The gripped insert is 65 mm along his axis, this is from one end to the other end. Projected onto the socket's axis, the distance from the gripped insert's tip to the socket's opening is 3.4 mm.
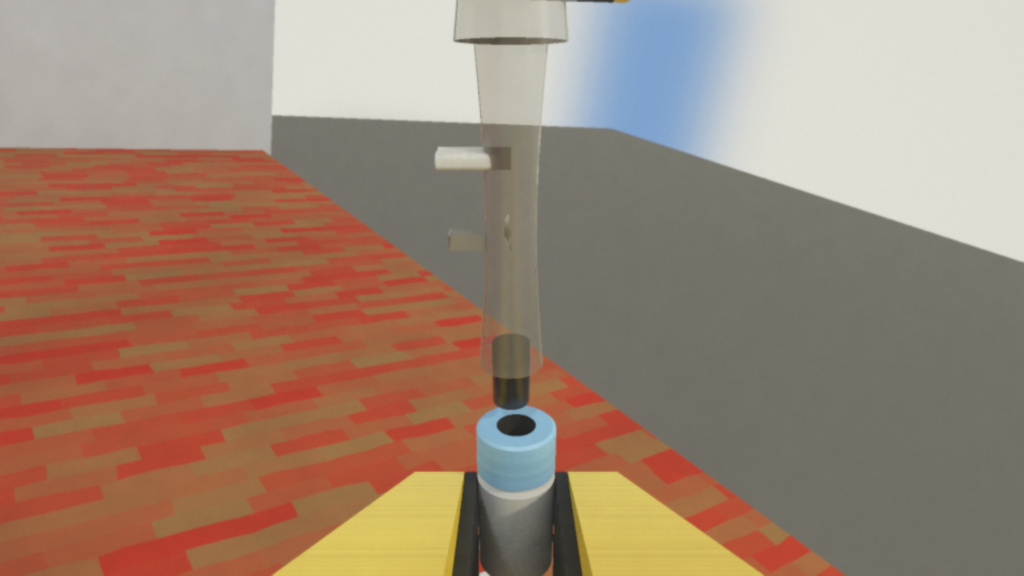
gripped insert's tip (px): (511, 400)
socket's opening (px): (516, 425)
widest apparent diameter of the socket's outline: 40 px
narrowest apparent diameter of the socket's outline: 23 px
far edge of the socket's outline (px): (516, 413)
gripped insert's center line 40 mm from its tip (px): (510, 91)
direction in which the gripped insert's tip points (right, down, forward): [0.00, 0.92, 0.40]
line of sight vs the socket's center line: 56°
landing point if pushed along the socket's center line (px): (511, 422)

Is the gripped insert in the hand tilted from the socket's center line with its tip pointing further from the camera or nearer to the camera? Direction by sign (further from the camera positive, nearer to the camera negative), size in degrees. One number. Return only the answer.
0

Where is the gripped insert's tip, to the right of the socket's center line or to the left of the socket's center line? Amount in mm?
left, 0.7 mm

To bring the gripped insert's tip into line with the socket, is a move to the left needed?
no

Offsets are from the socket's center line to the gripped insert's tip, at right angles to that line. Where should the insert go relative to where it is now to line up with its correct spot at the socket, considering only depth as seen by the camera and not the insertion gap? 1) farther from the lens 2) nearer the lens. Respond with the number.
2

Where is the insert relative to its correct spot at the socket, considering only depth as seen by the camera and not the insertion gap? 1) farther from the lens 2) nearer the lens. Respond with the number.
1
